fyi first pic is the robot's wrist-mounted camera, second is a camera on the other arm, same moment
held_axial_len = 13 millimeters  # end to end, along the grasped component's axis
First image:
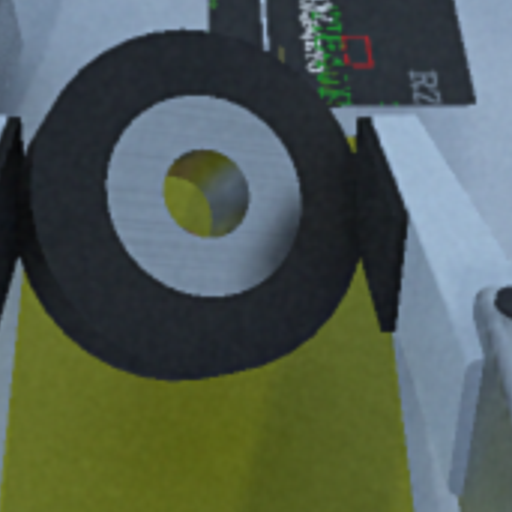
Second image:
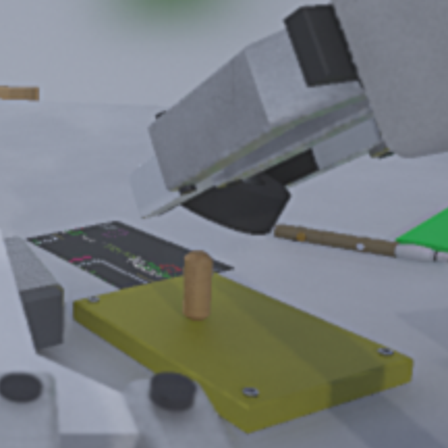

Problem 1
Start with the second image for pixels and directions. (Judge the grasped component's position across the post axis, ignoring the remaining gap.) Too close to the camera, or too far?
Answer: Too close.
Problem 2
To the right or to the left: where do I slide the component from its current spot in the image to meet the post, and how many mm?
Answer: To the left, 3 mm
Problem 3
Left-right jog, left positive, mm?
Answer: 3 mm
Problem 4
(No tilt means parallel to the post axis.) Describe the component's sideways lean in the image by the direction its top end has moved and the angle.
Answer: Right, 24.4°
